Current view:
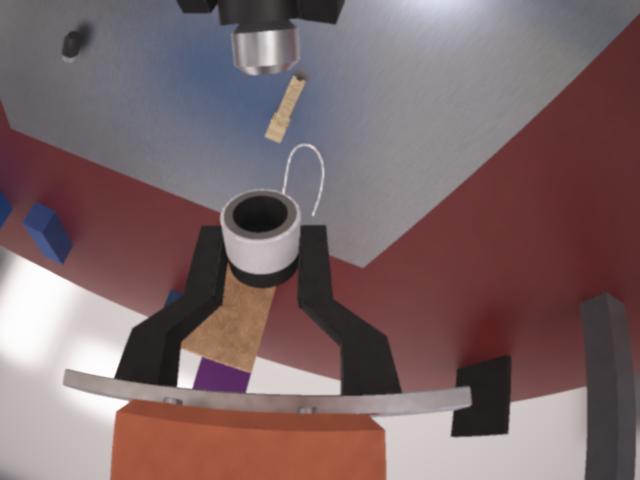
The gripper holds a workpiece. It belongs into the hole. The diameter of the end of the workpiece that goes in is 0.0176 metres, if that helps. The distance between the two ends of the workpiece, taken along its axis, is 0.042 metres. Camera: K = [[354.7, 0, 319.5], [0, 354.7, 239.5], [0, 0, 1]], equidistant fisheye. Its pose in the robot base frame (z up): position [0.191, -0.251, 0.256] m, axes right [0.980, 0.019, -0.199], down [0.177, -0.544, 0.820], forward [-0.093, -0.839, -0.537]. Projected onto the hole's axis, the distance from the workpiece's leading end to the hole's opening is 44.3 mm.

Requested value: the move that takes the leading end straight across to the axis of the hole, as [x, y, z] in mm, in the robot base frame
[-0.8, 1.8, 9.1]
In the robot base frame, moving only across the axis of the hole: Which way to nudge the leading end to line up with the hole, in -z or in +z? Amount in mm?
+z, 9.1 mm
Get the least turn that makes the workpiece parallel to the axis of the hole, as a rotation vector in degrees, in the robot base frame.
[8, -1, -6]
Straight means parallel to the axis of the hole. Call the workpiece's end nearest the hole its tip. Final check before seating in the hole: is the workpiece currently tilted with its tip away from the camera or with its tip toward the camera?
It is tilted with its tip 9° toward the camera.
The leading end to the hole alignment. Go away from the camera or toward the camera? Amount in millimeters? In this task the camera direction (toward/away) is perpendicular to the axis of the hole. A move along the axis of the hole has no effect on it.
Toward, 8.4 mm
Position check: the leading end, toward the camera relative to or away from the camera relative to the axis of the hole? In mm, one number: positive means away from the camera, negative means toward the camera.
8.4
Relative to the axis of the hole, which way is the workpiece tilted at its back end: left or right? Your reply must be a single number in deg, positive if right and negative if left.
-3
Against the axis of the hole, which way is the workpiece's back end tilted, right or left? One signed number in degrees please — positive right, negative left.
-3
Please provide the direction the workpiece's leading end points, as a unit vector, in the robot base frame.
[0.11, -0.94, 0.32]
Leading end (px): (267, 70)
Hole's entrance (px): (260, 213)
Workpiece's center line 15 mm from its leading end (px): (263, 16)
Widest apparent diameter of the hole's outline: 56 px
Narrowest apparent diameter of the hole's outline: 37 px
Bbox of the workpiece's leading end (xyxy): [245, 66, 290, 74]
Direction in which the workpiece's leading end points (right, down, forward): [0.03, 0.80, 0.61]
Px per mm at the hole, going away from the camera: 2.1
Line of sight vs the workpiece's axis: 81°
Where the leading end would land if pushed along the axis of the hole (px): (271, 196)
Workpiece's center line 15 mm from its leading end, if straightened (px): (267, 17)
